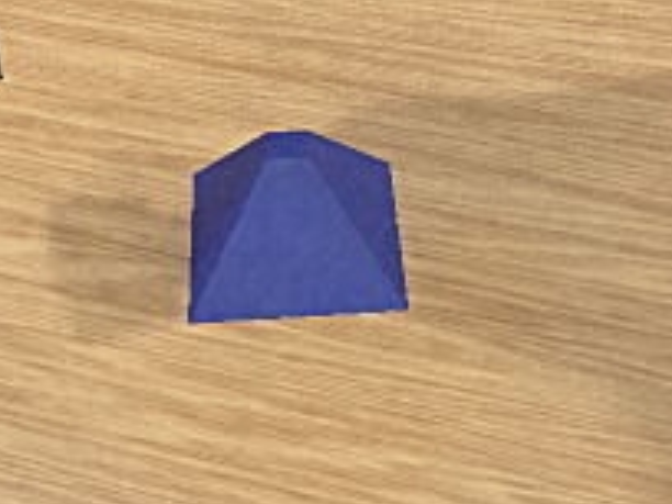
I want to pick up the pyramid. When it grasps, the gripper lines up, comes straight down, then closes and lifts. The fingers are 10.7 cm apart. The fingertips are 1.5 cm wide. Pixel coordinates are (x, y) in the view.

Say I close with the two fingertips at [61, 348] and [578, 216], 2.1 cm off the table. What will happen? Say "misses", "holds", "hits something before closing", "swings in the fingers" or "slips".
misses
